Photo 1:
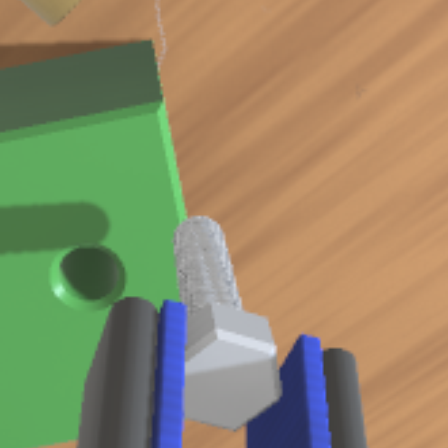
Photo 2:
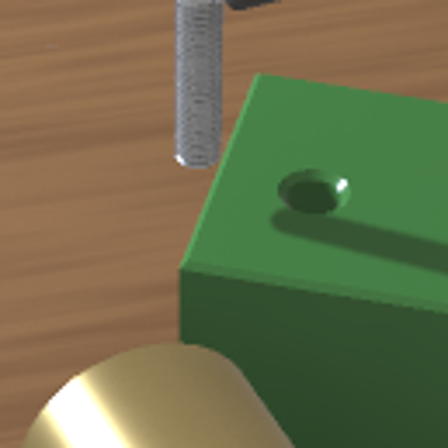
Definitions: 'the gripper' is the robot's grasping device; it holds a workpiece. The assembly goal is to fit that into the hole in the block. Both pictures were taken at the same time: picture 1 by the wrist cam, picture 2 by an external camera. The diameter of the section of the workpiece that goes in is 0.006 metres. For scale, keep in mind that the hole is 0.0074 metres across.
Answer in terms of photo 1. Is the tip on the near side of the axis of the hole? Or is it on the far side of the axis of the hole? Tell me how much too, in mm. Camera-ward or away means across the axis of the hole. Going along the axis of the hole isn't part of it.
Near side, 7.2 mm
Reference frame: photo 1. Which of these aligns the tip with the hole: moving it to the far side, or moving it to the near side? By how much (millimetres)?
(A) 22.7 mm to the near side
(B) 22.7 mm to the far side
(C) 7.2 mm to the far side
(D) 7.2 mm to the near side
C
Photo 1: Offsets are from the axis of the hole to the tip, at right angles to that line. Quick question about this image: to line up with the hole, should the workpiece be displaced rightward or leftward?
It should be displaced leftward.
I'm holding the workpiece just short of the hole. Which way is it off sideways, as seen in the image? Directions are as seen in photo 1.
Right.
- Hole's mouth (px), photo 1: (88, 277)
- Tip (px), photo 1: (198, 239)
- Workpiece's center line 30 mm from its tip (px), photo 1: (224, 373)
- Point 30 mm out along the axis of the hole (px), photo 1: (82, 409)
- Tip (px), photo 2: (198, 155)
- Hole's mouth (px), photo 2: (313, 191)
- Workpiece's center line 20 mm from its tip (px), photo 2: (199, 26)
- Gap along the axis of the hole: 6.7 mm
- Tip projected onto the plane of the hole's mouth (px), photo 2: (197, 197)
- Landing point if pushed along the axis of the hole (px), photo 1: (193, 217)
